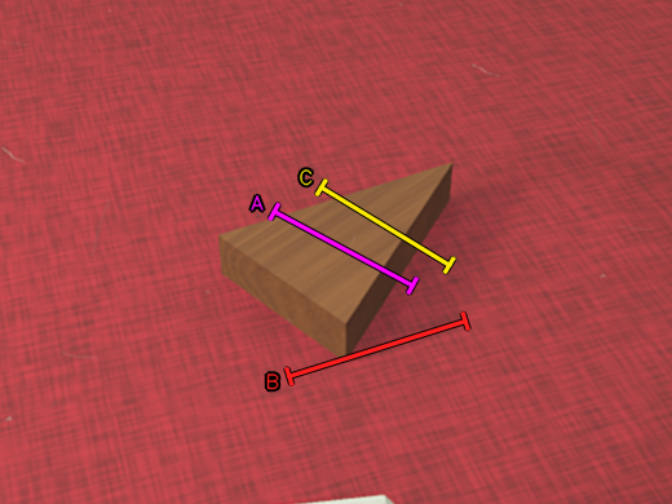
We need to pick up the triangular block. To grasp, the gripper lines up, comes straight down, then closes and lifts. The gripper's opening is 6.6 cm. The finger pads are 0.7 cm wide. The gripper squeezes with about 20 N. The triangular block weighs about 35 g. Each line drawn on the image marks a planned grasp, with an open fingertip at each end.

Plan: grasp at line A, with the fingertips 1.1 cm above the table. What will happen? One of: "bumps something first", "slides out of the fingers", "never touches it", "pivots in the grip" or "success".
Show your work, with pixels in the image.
Open fingertips: (274, 211) and (412, 285)
Way in: clear.
The fingers overlap it by 0.8 cm from their tips.
Width at the pads: 4.4 cm
Once gripped, the pads press on it about 20° from head-on.
Weight: about 35 g
Center of mass: (342, 255), 0.2 cm horizontally from the middle of where it's gripped
The pads can hold that.
Answer: success
